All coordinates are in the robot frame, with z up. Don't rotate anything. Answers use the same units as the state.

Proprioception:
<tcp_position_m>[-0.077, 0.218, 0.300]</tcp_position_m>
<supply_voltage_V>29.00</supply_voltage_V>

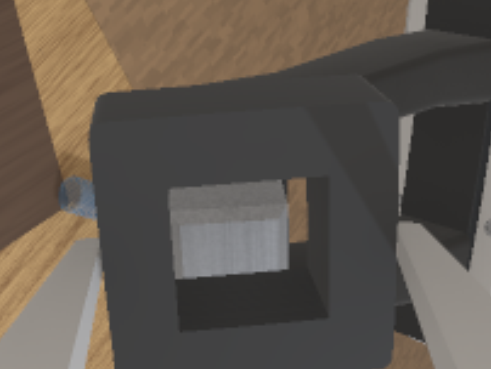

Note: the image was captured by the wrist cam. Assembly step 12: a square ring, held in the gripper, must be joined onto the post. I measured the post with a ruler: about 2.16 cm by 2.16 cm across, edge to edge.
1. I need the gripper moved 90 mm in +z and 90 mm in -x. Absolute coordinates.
[-0.167, 0.218, 0.390]
